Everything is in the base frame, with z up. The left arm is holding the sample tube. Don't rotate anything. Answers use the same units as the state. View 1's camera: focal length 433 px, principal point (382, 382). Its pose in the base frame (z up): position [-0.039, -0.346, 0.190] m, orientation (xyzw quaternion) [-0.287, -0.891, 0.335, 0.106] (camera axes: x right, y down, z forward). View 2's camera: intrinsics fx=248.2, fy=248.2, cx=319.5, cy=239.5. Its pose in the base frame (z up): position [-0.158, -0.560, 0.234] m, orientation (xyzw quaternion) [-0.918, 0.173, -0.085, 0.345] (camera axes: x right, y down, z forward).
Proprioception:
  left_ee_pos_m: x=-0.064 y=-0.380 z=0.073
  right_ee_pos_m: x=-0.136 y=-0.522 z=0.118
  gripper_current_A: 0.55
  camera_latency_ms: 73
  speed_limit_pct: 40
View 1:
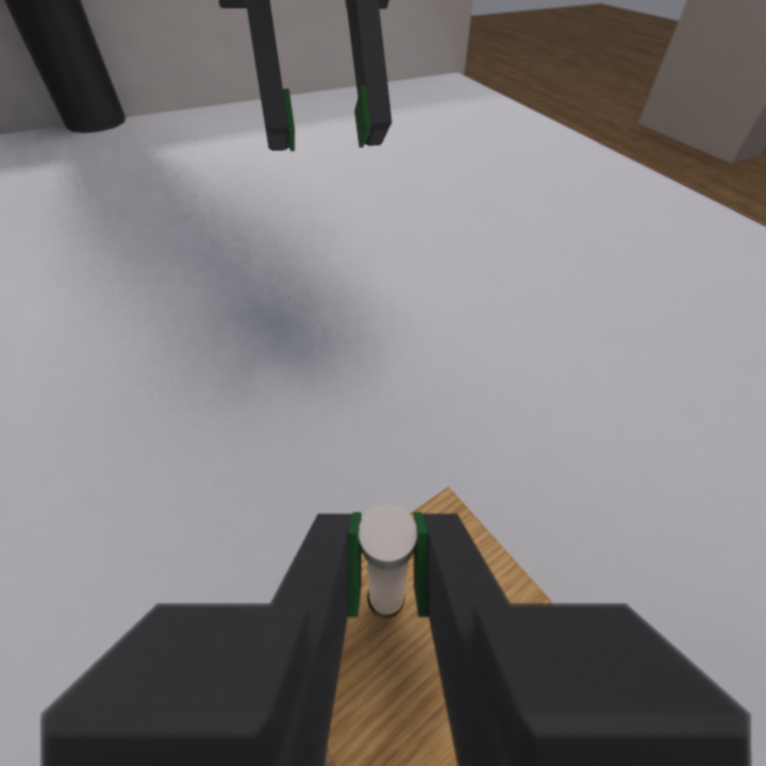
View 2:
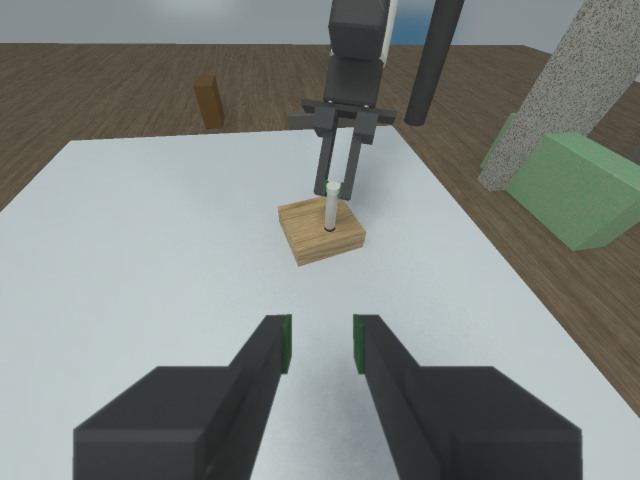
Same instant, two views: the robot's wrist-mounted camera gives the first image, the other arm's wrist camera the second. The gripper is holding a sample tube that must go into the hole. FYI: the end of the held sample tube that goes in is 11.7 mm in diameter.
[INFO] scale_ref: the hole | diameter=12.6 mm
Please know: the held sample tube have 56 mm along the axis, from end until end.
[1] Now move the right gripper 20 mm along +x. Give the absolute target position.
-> x=-0.116 y=-0.522 z=0.118
